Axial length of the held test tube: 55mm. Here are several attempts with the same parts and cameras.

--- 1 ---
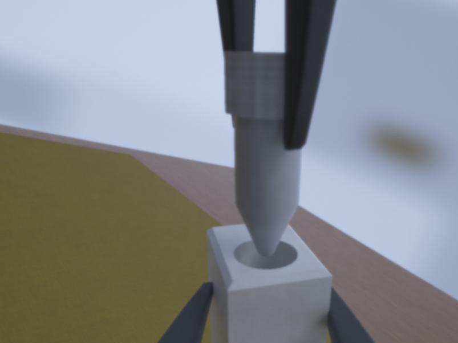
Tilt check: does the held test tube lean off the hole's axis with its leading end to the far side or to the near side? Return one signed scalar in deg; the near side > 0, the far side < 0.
0.0

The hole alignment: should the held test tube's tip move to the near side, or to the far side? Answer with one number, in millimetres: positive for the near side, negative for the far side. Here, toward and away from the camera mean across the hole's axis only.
0

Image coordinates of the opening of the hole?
[265, 252]

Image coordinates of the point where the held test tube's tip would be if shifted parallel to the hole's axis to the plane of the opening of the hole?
[265, 252]

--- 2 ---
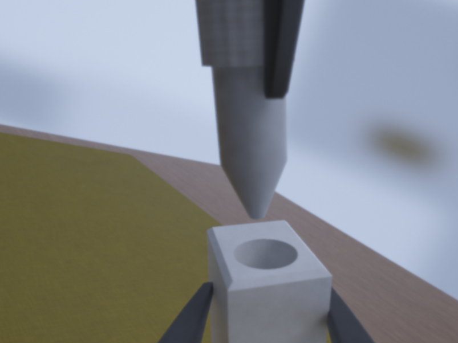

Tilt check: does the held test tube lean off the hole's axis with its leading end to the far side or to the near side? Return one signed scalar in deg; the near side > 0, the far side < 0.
-2.2

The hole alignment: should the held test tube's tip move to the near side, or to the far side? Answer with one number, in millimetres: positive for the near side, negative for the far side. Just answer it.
-1

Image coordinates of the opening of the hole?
[265, 252]

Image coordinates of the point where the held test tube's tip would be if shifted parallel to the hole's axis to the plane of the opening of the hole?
[256, 253]

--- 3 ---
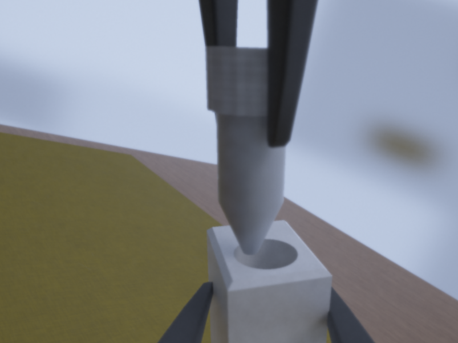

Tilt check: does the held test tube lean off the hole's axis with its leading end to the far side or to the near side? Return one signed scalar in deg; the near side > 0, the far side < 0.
-0.8

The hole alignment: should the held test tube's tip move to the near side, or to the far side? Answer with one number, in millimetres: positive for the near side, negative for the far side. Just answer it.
-1

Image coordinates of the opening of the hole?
[265, 252]

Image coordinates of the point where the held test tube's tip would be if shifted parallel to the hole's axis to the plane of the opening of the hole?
[250, 254]

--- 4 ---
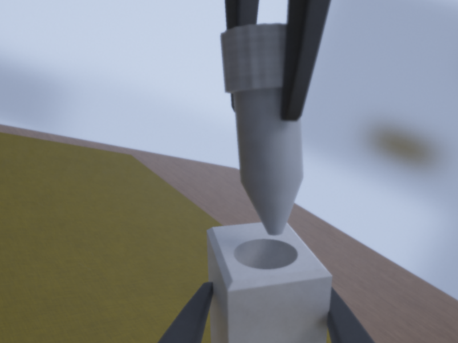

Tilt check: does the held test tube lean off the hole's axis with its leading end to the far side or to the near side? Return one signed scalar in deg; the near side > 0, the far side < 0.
7.3

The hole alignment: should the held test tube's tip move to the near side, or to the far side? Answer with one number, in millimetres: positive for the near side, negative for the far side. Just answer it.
2

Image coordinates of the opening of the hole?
[265, 252]

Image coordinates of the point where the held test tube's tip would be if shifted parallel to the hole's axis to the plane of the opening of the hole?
[274, 250]

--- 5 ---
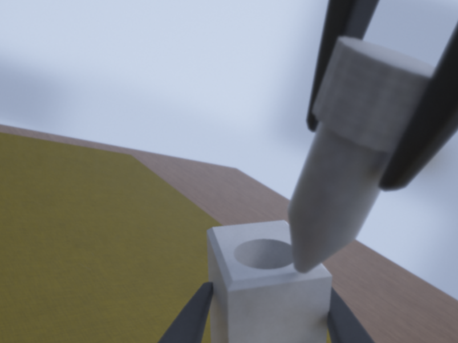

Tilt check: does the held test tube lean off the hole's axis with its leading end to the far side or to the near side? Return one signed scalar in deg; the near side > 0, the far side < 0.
-11.4

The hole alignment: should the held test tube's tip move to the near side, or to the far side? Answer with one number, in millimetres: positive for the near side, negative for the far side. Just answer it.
-12

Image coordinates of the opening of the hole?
[265, 252]

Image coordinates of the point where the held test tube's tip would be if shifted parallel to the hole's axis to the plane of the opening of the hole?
[301, 275]

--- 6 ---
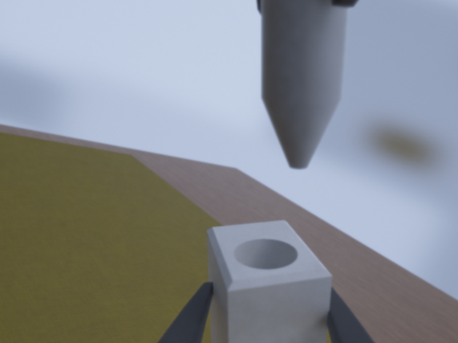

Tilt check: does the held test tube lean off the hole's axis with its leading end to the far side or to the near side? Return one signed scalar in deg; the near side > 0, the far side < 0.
-2.0

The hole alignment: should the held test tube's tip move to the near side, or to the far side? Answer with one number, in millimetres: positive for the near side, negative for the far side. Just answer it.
-10

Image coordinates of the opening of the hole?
[265, 252]

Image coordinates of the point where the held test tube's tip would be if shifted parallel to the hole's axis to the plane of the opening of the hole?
[293, 272]

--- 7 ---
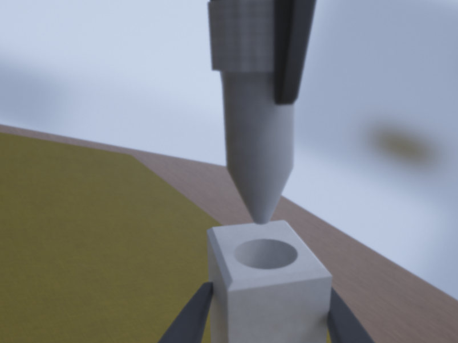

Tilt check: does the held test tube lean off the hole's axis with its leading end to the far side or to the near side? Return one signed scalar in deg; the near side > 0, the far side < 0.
-1.2

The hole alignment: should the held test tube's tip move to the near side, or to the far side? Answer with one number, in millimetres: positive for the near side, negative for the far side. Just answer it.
-1

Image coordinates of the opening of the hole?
[265, 252]

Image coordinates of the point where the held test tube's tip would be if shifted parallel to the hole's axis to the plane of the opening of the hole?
[260, 254]

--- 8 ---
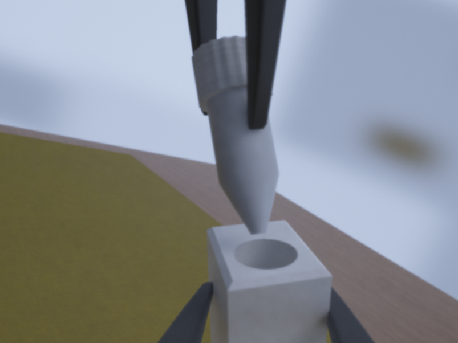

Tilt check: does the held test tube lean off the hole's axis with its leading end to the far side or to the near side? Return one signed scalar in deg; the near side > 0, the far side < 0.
26.8

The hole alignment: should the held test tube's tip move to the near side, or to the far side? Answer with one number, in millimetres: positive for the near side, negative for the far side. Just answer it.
1

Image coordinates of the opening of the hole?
[265, 252]

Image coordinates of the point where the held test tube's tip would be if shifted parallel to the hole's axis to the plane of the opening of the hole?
[258, 251]
